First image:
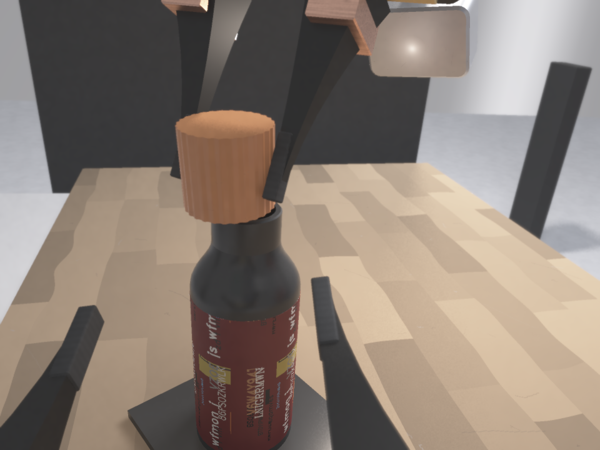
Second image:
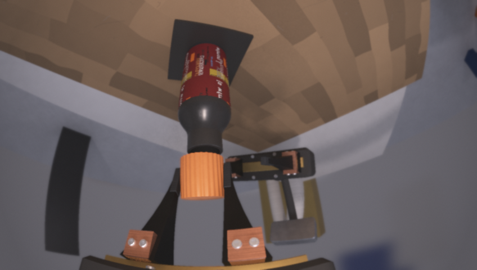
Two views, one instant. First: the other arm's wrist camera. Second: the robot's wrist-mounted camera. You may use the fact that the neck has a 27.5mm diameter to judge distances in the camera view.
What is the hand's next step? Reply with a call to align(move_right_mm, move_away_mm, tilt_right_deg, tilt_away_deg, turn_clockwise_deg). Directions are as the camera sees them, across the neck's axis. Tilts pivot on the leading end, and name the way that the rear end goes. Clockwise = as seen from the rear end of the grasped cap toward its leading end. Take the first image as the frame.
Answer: align(6.3, 2.6, 2, 3, 0)
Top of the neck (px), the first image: [246, 208]
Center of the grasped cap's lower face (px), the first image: [230, 202]
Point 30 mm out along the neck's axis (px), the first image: [247, 131]
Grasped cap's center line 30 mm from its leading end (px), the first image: [225, 124]
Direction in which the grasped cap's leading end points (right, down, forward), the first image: [-0.02, 0.88, 0.48]
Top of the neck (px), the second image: [205, 152]
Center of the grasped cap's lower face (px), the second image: [201, 159]
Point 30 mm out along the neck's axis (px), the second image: [206, 191]
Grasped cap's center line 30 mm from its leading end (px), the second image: [203, 197]
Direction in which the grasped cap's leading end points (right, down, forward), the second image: [-0.09, -0.92, 0.38]
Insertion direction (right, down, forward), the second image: [-0.10, -0.89, 0.44]
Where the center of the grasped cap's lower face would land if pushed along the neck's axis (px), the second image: [201, 155]
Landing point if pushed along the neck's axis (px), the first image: [230, 210]

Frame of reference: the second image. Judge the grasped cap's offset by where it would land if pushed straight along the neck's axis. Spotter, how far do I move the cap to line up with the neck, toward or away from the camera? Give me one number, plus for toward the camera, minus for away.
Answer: +6 mm

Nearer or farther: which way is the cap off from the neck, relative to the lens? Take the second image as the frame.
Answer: Farther
